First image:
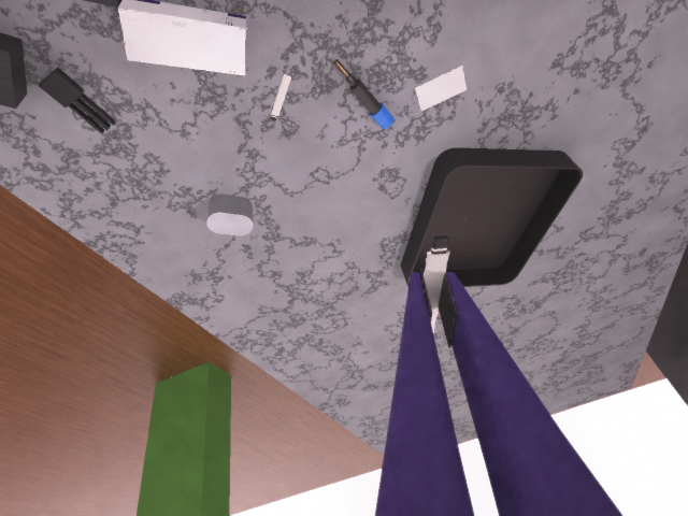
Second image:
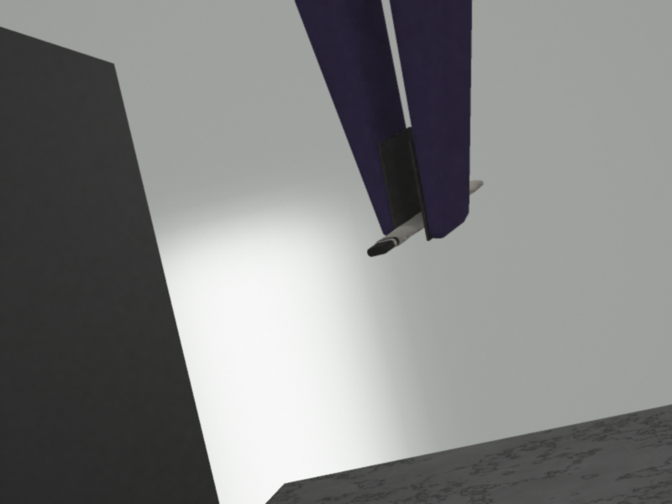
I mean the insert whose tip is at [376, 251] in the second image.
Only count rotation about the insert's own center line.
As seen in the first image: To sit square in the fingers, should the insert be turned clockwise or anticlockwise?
Clockwise
